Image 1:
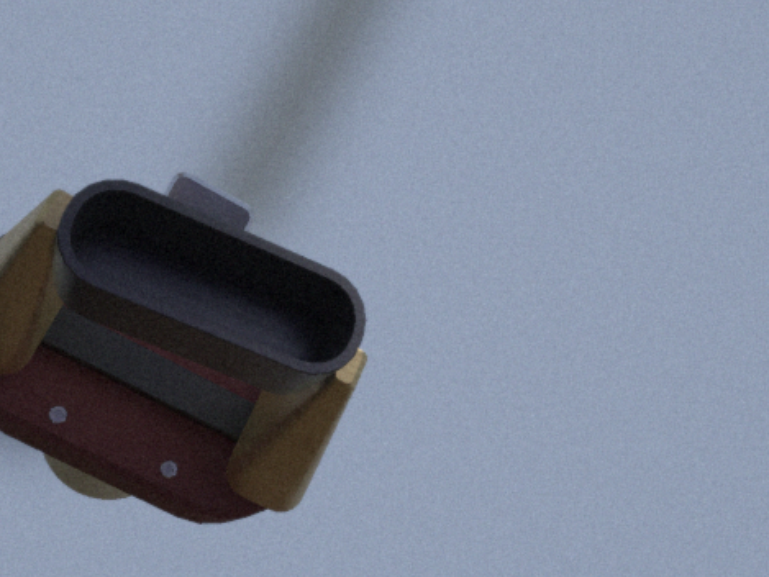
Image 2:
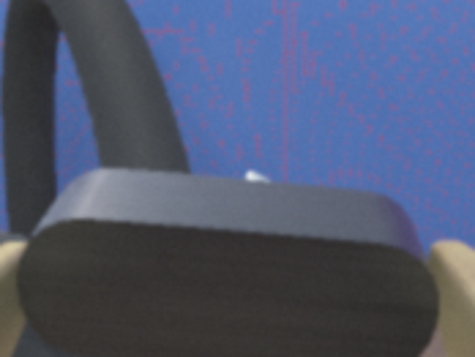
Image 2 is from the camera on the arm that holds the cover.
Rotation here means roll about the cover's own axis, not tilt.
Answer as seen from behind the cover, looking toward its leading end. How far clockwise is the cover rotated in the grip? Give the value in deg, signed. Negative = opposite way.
5
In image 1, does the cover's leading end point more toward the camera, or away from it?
toward
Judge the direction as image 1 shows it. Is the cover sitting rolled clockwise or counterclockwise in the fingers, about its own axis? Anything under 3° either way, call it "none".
counterclockwise
